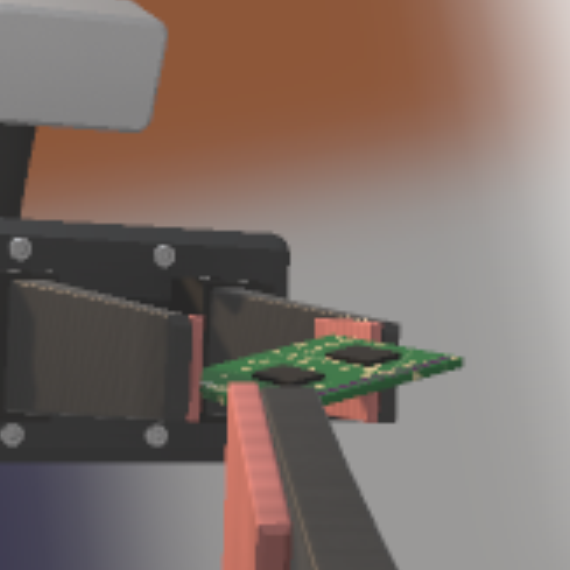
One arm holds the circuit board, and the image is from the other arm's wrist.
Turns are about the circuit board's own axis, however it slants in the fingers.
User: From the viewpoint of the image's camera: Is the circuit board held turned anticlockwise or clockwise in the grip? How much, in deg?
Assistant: 15° anticlockwise
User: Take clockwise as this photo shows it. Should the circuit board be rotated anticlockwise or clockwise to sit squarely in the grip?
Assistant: clockwise
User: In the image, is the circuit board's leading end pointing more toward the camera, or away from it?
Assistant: toward
